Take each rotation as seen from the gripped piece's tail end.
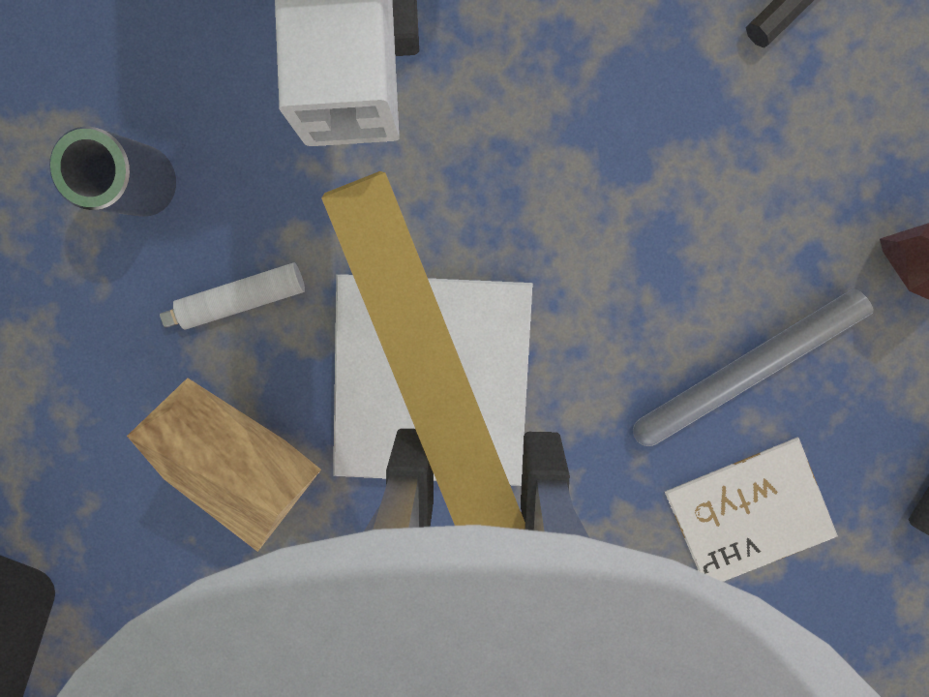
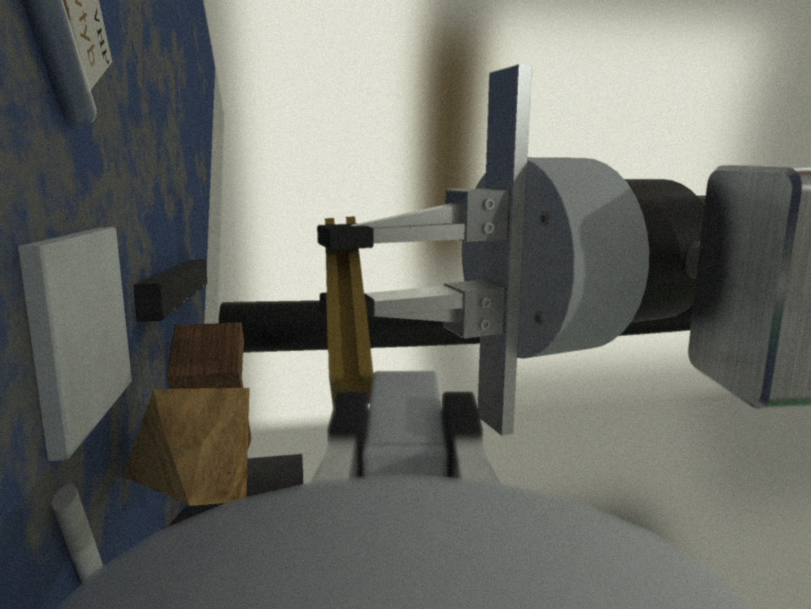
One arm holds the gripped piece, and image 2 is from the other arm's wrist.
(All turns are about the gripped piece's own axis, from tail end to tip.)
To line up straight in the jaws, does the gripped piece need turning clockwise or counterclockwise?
Counterclockwise
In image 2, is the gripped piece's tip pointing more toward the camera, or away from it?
Toward
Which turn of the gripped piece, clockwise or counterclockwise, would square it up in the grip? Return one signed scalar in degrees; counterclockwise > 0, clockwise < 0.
4
